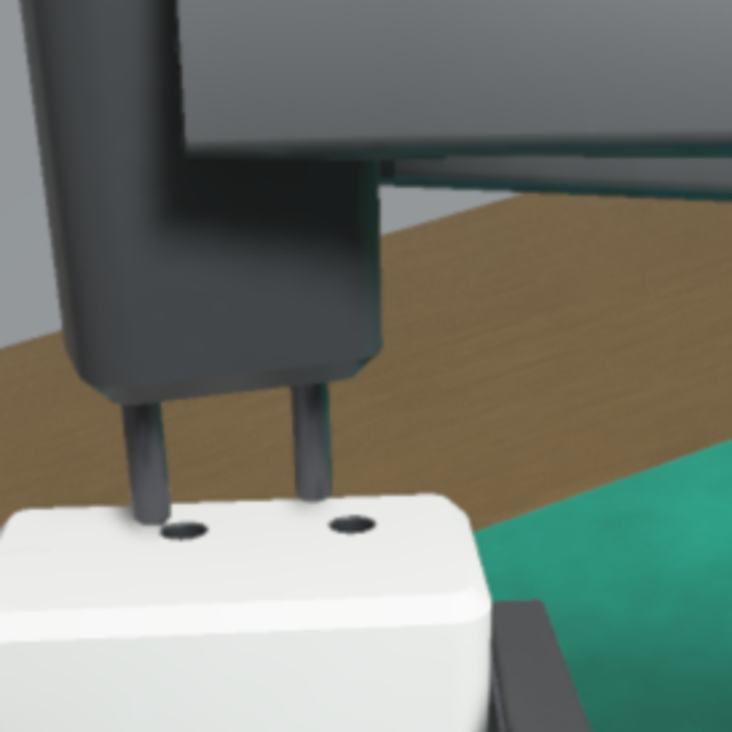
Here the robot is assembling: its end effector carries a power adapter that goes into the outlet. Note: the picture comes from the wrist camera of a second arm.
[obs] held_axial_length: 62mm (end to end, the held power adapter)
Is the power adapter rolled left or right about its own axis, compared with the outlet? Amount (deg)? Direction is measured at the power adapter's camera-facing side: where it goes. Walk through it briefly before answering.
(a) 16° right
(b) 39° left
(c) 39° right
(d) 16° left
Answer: Across its tip, its midline runs from (134, 522) to (331, 494)
Matched to the outlet, that would run from (133, 512) to (335, 504)
So it's rolled about 16° right
=> a
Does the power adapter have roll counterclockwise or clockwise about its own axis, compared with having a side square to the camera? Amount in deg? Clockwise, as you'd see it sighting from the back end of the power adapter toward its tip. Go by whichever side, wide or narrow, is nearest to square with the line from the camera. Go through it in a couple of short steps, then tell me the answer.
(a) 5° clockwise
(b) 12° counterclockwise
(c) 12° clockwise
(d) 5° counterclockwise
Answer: Across its tip, its midline runs from (134, 522) to (331, 494)
Square to the camera, that would run from (133, 514) to (335, 502)
So it's rolled about 12° counterclockwise
=> b
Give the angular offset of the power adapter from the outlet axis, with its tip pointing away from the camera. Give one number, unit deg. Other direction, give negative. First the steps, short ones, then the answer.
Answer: Tip at (235, 508)
30 mm back along its center line: (215, 241)
If it were straight, that would be at (215, 241)
The difference has a component of 0.0 px toward the camera
At about 1.99 px/mm, that's 0.0 / 1.99 = 0.0 mm
Its back end leans asin(0.0 / 30) = 0° that way
=> 0
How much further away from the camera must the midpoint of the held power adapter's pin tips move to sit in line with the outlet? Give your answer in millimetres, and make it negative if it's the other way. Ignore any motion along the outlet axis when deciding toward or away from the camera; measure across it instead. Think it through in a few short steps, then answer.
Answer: Tip at (235, 508), outlet at (268, 527)
Gap along the axis ≈ 1.0 mm
Pushed straight in, it lands at (235, 516)
Its miss has a component of 13.4 px away from the camera
Scale that way ≈ 3.38 px/mm
Offset = 13.4 / 3.38 = 4.0 mm
=> -4.0
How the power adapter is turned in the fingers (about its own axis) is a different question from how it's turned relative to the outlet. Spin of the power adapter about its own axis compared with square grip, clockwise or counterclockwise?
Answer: Counterclockwise
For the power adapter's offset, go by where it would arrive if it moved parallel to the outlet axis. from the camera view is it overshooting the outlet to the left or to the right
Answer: to the left
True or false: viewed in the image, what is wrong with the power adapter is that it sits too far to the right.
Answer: False
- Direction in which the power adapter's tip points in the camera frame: [0.02, 0.88, 0.48]
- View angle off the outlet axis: 67°
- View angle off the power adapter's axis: 68°
